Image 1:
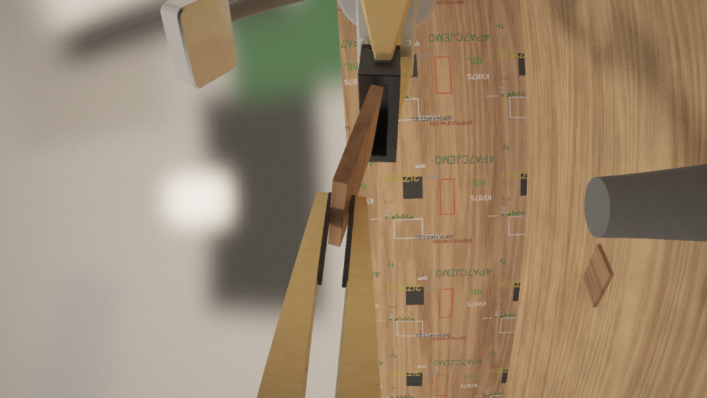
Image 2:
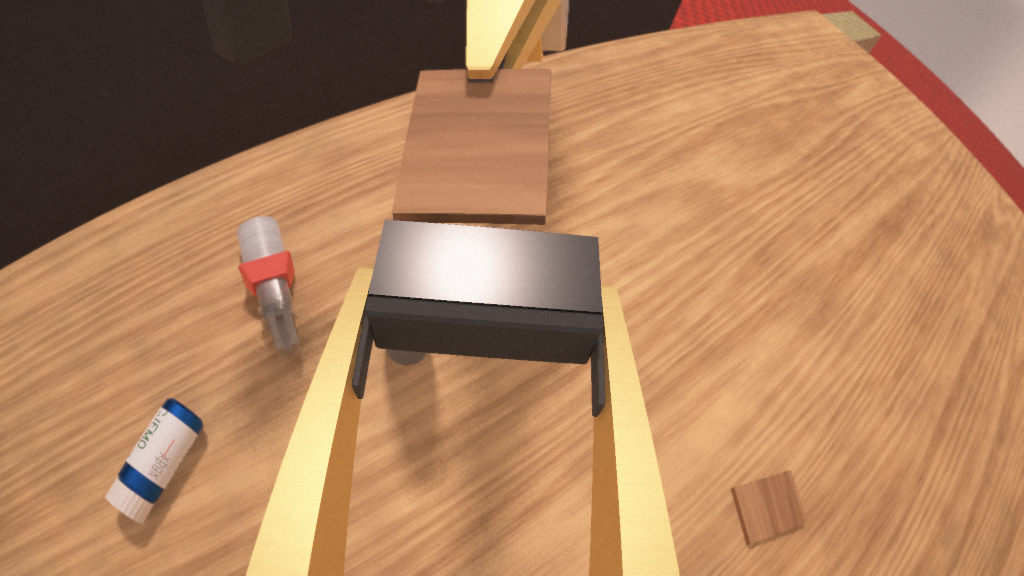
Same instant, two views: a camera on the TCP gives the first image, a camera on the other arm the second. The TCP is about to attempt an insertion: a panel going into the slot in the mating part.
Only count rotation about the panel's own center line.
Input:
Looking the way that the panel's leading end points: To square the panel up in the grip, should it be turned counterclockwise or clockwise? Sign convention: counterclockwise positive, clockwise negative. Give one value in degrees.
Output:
0

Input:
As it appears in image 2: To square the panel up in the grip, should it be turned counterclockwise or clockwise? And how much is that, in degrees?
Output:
0°
